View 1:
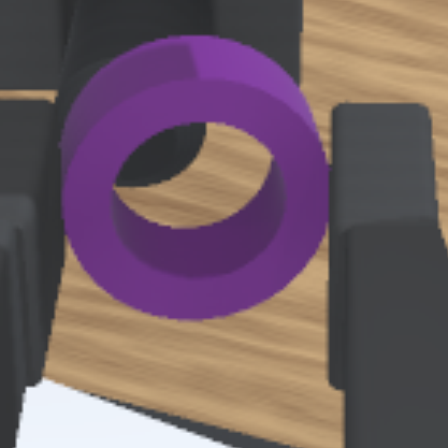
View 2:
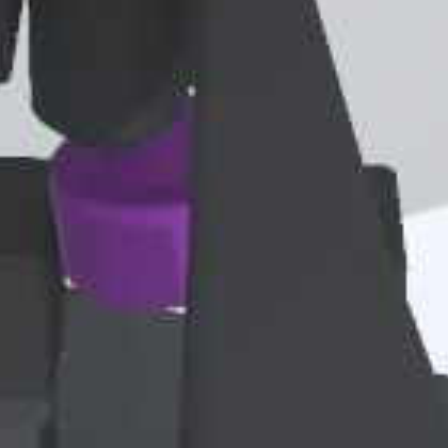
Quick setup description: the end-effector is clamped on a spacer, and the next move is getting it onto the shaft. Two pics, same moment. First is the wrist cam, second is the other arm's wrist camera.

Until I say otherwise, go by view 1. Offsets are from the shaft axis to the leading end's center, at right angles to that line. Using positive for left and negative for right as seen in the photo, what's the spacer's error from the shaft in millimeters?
-4.4 mm

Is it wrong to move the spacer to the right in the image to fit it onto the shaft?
Yes

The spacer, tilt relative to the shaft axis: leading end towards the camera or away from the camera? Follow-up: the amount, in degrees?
away, 9°

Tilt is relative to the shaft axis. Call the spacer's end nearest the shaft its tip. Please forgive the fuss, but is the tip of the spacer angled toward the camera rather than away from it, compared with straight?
No

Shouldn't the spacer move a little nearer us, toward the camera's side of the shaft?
No

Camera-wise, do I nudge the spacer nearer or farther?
farther

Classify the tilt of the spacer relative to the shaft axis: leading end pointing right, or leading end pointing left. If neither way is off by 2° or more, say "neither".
left

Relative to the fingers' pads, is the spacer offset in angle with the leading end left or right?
left
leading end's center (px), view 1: (189, 153)
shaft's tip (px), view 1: (126, 138)
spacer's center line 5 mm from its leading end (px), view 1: (195, 185)
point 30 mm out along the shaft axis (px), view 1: (81, 422)
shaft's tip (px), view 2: (109, 122)
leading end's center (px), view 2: (173, 147)
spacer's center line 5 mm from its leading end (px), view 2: (182, 211)
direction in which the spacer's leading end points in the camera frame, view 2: [-0.13, -0.96, -0.27]
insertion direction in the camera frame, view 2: [0.02, -0.92, -0.39]
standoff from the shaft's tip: 1.8 mm
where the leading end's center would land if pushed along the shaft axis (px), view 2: (173, 124)
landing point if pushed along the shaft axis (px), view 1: (190, 138)
